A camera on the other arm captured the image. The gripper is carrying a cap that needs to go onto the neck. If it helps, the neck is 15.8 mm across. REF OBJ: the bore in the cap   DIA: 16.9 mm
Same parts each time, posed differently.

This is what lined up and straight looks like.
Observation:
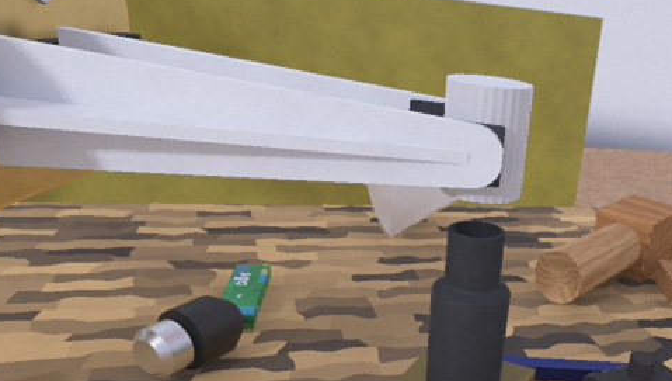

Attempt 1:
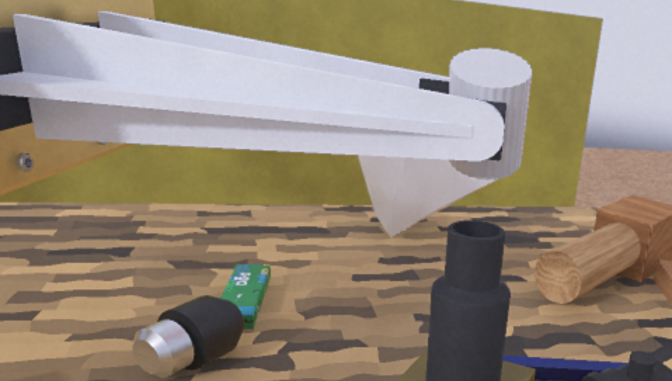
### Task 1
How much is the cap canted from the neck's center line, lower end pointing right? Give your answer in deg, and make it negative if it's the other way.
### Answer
1
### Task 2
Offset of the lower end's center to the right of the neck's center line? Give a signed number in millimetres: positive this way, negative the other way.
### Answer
0.4
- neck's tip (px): x=476, y=229
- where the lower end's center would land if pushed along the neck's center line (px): x=480, y=206

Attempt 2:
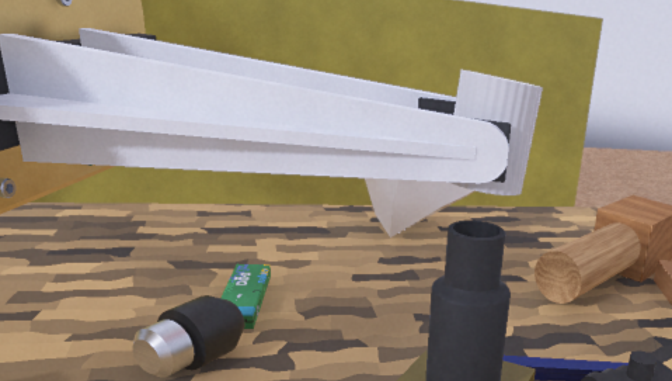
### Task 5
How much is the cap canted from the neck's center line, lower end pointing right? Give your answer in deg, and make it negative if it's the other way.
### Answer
-5
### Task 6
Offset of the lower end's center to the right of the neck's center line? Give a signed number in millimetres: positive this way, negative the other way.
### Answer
0.4
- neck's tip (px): x=476, y=229
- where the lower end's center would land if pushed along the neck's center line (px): x=479, y=222

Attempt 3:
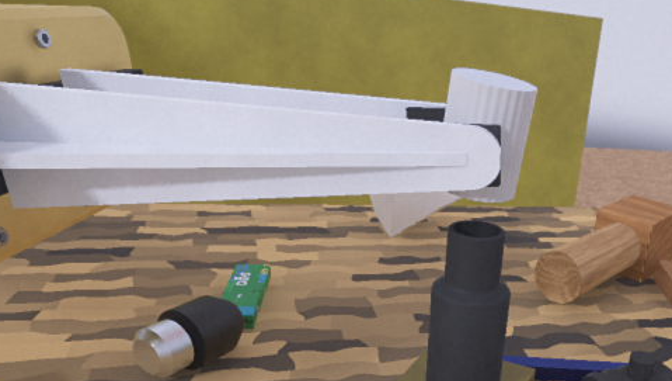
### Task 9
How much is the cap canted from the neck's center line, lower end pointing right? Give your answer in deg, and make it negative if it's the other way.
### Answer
-5
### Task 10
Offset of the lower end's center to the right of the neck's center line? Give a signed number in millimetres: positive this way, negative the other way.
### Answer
-1.6
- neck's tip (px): x=476, y=229
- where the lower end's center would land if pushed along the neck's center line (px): x=471, y=227

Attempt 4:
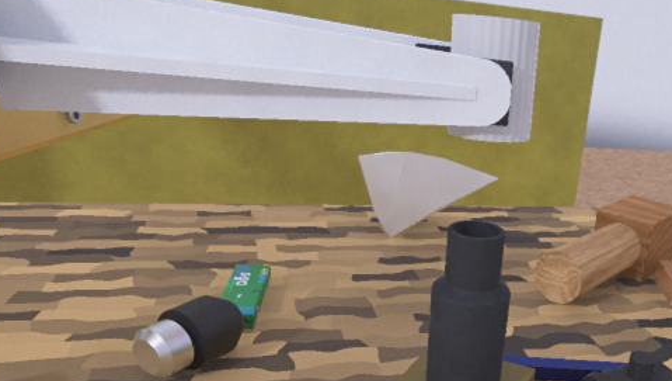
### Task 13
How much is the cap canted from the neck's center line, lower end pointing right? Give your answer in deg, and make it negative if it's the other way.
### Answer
1
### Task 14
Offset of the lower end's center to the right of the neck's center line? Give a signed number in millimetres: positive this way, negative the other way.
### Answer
0.8
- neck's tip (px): x=476, y=229
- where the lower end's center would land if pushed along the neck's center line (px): x=480, y=226

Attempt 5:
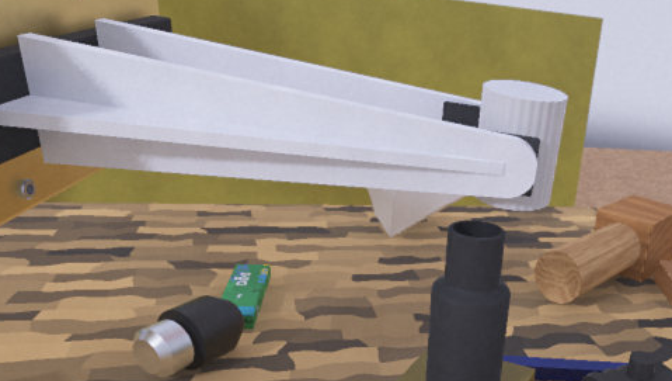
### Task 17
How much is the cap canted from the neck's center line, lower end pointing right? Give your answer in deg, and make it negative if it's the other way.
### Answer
-2
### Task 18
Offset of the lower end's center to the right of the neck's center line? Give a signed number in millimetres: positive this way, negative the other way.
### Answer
8.2
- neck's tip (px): x=476, y=229
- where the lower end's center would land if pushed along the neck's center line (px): x=507, y=228

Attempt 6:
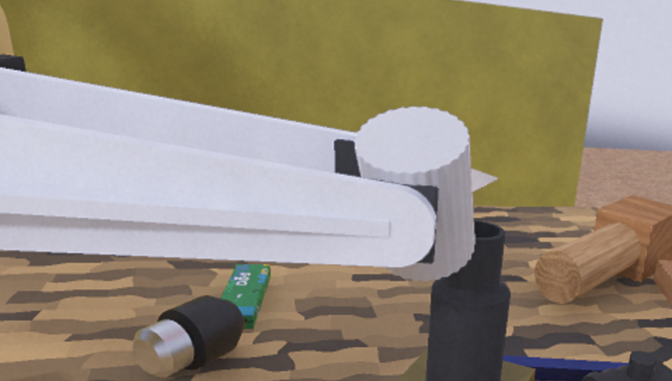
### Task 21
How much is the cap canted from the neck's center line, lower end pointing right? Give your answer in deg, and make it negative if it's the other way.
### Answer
7
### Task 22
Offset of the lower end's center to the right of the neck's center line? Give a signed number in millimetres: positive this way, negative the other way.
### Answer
-11.9
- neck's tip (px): x=476, y=229
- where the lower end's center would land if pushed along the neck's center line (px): x=424, y=271

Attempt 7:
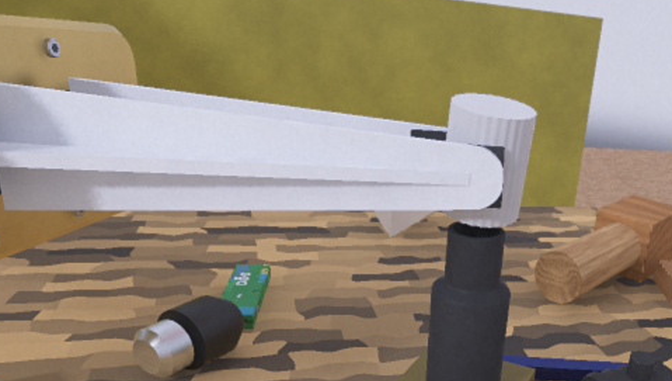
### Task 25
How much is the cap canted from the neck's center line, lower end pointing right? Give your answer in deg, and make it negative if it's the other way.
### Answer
-3
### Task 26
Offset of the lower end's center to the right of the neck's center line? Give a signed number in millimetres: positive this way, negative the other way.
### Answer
0.0
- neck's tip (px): x=476, y=229
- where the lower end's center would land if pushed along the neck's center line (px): x=477, y=228
